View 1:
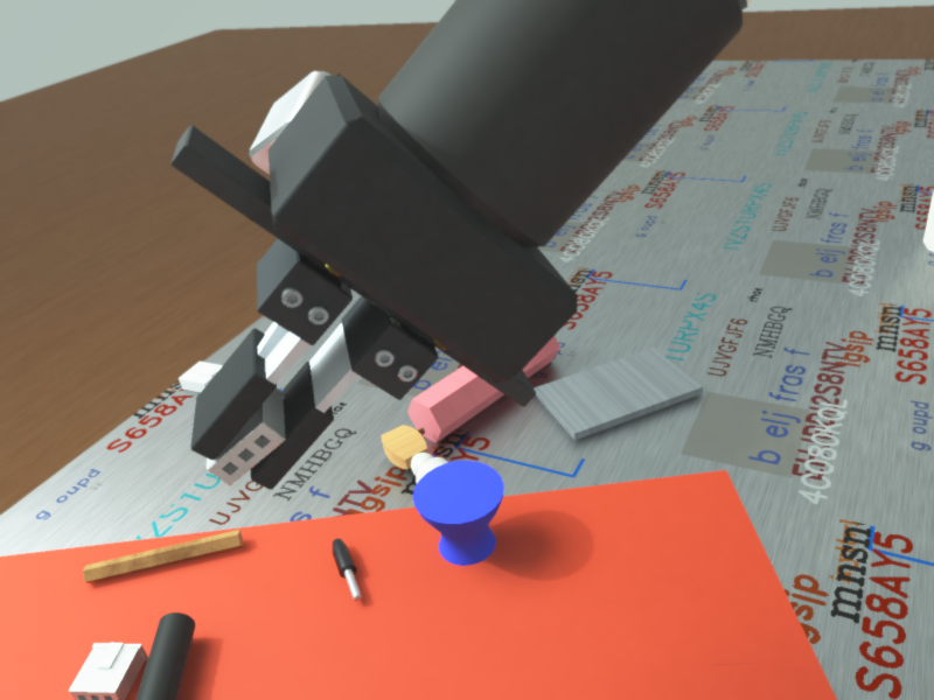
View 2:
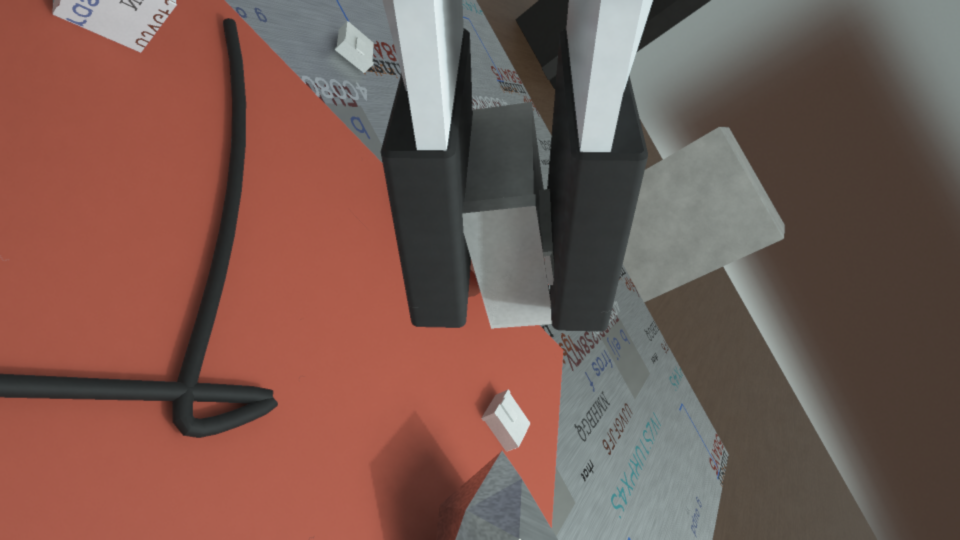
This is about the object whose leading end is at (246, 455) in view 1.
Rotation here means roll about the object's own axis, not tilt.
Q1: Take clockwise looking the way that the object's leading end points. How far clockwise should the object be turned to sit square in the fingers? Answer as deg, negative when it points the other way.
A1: 9.4
